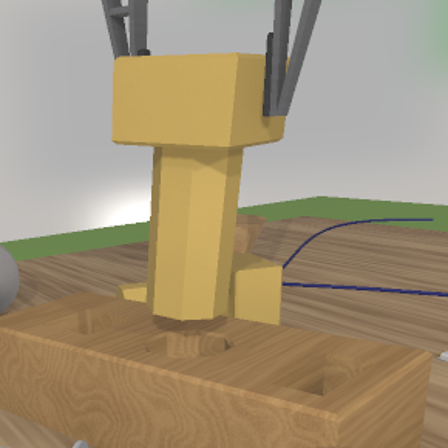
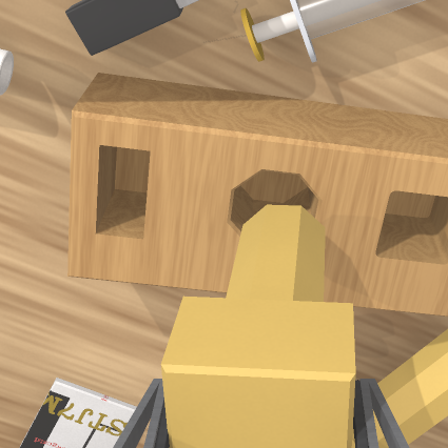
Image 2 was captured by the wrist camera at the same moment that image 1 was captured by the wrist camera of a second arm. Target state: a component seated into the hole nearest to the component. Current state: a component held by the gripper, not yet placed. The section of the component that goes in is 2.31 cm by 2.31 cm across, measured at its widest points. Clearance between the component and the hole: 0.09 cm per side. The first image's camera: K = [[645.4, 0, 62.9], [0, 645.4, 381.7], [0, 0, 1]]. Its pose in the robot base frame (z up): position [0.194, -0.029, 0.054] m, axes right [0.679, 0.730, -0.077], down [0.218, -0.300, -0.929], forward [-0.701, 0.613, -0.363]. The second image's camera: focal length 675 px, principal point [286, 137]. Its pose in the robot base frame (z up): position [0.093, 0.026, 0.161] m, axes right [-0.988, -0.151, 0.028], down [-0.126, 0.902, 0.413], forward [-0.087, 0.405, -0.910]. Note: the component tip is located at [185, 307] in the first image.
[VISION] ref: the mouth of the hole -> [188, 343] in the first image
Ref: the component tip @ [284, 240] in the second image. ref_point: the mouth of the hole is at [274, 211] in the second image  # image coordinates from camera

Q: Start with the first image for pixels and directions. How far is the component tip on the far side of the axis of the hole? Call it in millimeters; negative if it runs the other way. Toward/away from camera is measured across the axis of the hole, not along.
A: 4
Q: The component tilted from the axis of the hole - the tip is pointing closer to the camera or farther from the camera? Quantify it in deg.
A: 3° farther
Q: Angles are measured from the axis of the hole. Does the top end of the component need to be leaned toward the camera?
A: No
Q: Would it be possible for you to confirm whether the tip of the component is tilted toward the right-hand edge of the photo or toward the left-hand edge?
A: It is tilted toward the left-hand edge.
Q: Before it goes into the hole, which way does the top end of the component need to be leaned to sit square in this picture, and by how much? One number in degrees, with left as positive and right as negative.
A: 5°
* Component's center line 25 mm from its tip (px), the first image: [191, 226]
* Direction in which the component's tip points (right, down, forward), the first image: [0.01, 0.91, 0.42]
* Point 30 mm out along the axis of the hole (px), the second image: [275, 271]
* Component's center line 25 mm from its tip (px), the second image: [277, 295]
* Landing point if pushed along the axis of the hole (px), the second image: [283, 221]
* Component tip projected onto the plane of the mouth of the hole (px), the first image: [185, 338]
